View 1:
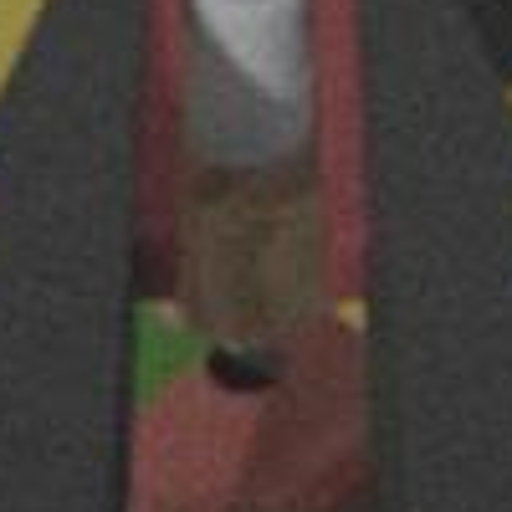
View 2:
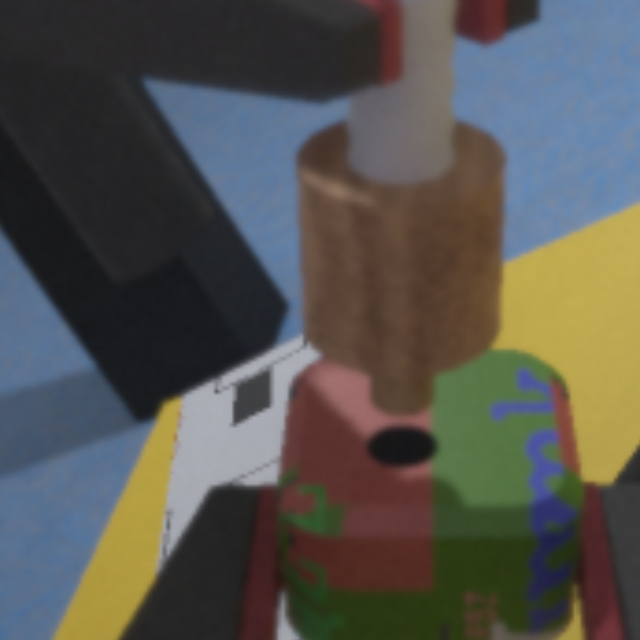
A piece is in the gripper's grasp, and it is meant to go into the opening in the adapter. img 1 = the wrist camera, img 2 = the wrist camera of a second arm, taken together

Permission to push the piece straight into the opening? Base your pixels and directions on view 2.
Yes. It's lined up and straight, so guide it straight in.
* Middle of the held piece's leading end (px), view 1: (245, 325)
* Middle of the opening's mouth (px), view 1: (244, 364)
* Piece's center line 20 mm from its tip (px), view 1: (247, 153)
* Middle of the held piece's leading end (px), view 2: (402, 398)
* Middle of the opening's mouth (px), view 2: (402, 445)
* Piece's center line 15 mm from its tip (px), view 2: (401, 248)
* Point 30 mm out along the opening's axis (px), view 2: (400, 138)
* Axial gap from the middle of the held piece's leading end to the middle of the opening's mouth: 5 mm
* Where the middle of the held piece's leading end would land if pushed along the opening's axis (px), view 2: (402, 445)
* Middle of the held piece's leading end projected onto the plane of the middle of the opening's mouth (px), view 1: (244, 364)
